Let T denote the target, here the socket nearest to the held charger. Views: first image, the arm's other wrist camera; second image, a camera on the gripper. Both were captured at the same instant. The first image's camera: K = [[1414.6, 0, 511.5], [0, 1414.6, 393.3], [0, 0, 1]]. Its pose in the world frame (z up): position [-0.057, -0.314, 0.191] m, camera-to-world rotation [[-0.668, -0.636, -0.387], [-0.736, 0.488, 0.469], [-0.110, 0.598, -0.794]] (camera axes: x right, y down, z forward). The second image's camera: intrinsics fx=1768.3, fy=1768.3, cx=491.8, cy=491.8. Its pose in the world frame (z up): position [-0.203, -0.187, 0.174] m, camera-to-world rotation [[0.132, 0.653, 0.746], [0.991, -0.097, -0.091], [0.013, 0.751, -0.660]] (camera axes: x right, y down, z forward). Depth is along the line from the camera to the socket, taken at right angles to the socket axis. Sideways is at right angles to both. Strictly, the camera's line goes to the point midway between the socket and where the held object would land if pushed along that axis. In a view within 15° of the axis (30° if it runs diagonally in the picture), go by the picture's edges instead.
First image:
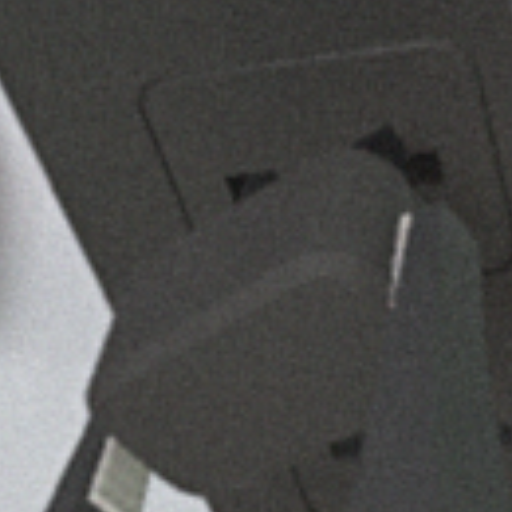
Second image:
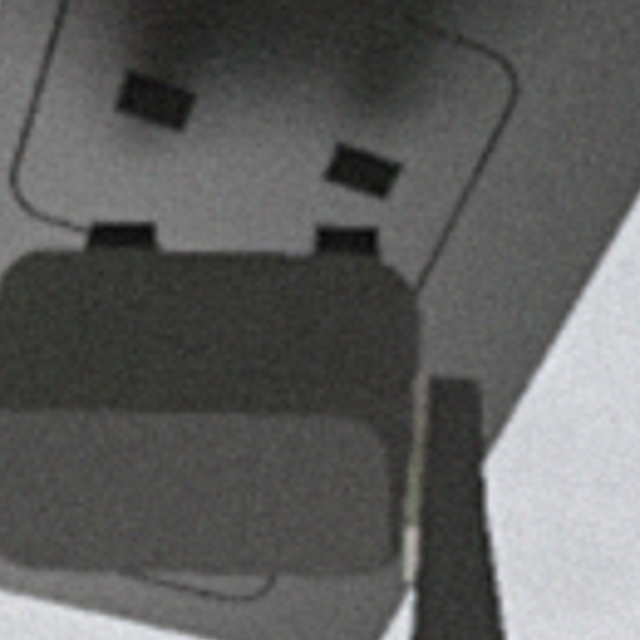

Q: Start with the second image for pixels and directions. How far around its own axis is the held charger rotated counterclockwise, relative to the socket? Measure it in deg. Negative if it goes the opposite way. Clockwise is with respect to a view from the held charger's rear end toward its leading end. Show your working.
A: Across its leading end, its midline runs from (95, 234) to (380, 240)
Matched to the socket, that would run from (99, 186) to (371, 286)
So it's rolled about 23° counterclockwise
So: 23
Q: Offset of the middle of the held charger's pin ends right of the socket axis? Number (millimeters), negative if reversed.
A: -1.5
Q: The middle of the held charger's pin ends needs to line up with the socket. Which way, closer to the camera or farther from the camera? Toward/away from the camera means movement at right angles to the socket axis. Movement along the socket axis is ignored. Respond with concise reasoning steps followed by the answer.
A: The second image: leading end at (238, 237), socket at (261, 137)
The first image: leading end at (307, 188), socket at (334, 179)
Let g be the gap along the axis, d the offset away from the second image's camera, and s the offset to the right in the second image
s ≈ -1.5 mm
In the second image it looks 9.9 mm out along the axis: 0.53 g + 0.85 d + 0.01 s = 9.9
In the first image it looks 2.1 mm out along the axis: 0.59 g - 0.57 d + 0.57 s = 2.1
Solving: g = 10.2 mm, d = 5.3 mm
So: closer
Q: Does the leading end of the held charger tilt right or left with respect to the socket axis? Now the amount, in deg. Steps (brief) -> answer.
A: Leading end at (238, 237)
30 mm back along its center line: (195, 430)
If it were straight, that would be at (220, 437)
The difference has a component of 26.0 px left
At about 11.67 px/mm, that's 26.0 / 11.67 = 2.2 mm
Its rear end leans asin(2.2 / 30) = 4° that way, so its leading end points right
So: right, 4°
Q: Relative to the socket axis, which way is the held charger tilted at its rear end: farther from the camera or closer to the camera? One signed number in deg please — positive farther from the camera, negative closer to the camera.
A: -1
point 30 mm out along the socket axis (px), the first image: (287, 325)
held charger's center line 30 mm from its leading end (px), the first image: (273, 342)
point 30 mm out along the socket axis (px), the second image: (247, 319)
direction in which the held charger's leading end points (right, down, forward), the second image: [0.02, -0.67, 0.75]
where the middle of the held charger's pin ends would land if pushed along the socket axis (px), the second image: (243, 180)
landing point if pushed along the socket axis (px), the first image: (323, 143)
